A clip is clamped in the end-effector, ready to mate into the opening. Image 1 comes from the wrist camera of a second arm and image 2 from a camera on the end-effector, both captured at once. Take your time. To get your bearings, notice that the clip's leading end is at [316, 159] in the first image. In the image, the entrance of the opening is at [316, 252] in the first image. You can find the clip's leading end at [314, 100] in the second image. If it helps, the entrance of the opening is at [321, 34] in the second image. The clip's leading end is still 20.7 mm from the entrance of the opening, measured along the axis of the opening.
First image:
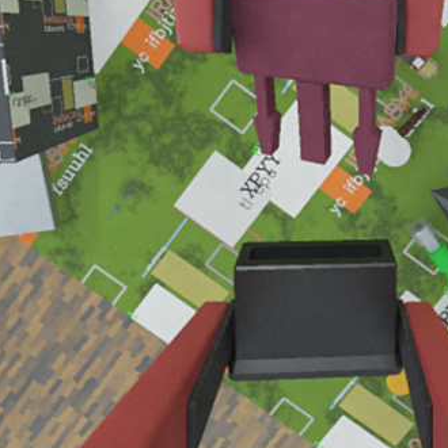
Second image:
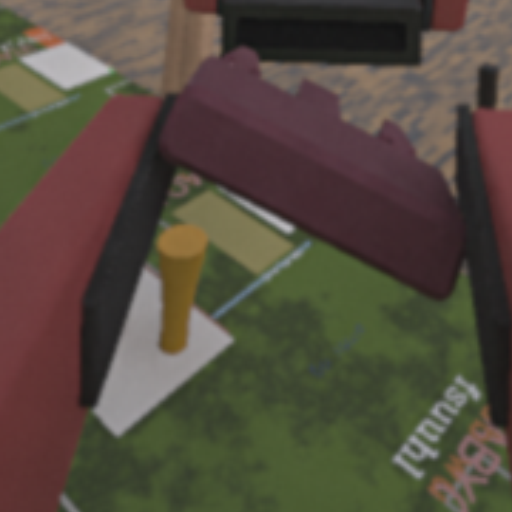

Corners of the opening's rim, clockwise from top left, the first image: [251, 247], [380, 244], [383, 257], [247, 260]
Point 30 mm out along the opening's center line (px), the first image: [316, 116]
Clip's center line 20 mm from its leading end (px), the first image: [312, 71]
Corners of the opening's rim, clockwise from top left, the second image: [236, 17], [407, 22], [406, 52], [234, 47]
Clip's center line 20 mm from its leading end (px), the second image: [313, 144]
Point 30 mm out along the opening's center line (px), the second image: [311, 138]
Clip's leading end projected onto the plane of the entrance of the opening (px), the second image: [321, 34]
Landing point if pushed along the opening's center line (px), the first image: [316, 251]
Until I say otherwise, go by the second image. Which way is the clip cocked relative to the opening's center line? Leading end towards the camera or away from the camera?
Away
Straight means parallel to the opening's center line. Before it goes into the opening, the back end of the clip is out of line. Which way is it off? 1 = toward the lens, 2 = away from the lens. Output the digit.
1
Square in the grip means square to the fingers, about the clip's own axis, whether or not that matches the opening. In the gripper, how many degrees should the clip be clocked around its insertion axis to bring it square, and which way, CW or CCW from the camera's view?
22° CCW
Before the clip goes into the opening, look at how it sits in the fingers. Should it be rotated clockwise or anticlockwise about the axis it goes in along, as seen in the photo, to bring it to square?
It should be rotated anticlockwise.
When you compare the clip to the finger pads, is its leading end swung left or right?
Left
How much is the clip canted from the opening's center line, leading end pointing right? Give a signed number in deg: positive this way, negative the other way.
-1
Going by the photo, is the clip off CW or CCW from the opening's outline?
It's off 23° CW.
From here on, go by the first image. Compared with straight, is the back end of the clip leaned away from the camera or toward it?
Toward the camera
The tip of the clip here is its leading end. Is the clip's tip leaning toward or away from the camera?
It's leaning away from the camera.
